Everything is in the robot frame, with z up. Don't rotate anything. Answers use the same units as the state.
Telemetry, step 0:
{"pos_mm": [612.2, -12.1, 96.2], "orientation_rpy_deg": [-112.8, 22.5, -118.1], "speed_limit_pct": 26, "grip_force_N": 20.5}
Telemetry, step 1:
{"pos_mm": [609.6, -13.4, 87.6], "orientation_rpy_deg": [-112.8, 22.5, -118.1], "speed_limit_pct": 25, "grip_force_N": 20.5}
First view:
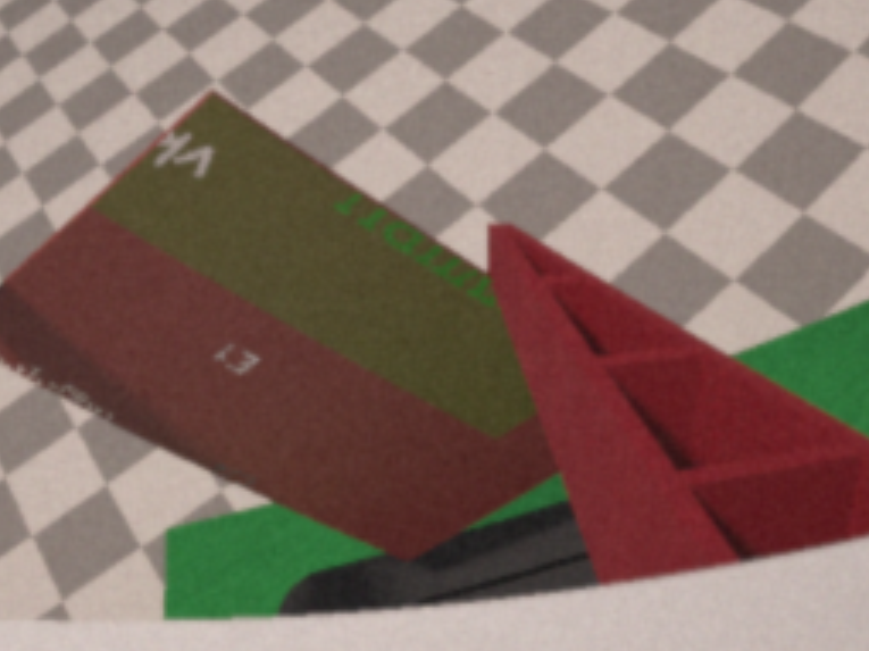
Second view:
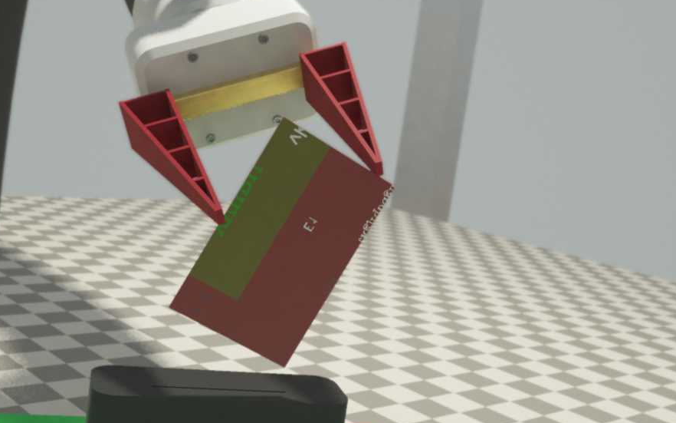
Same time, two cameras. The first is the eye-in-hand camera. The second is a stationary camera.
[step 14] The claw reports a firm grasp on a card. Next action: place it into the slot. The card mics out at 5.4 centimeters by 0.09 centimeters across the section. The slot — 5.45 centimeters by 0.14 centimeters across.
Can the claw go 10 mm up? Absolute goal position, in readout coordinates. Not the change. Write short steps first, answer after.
Now at [609.6, -13.4, 87.6]
Move by [0.0, 0.0, 10.0]
x: 609.6 + 0.0 = 609.6
y: -13.4 + 0.0 = -13.4
z: 87.6 + 10.0 = 97.6
Final answer: [609.6, -13.4, 97.6]
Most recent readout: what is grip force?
20.5 N
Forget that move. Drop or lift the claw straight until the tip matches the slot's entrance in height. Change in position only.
[0.0, 0.0, -22.2]
